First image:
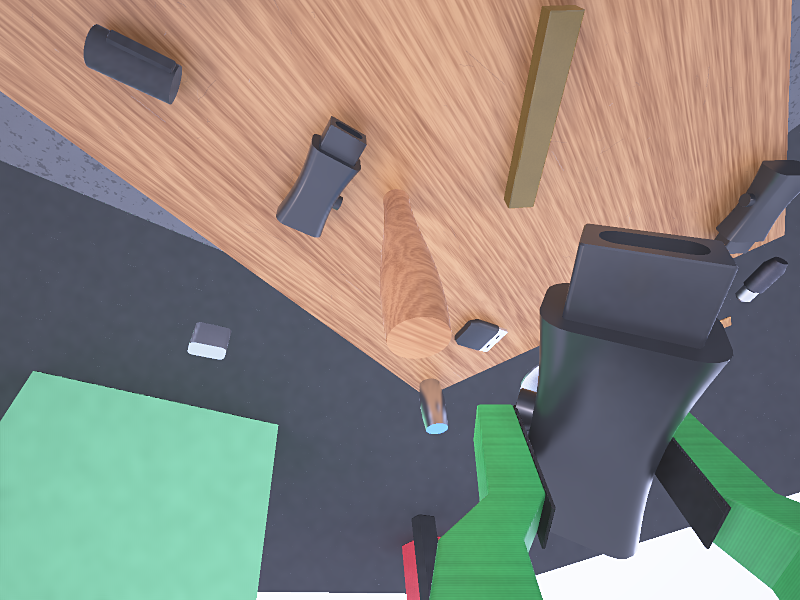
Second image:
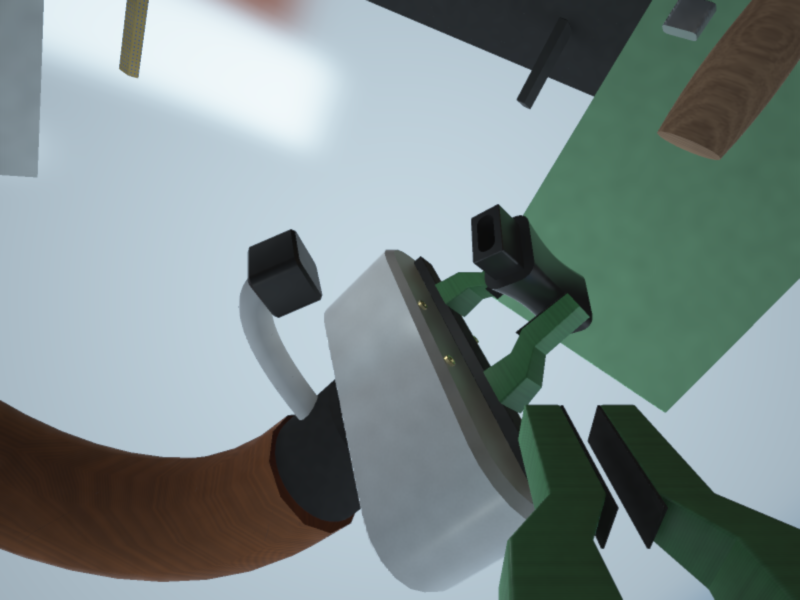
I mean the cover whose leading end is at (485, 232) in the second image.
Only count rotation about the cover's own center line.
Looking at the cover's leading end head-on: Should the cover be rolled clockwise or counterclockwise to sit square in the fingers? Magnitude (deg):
counterclockwise, 26°
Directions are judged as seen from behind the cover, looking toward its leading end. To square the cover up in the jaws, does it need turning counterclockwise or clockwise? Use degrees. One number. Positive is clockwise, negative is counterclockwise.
26
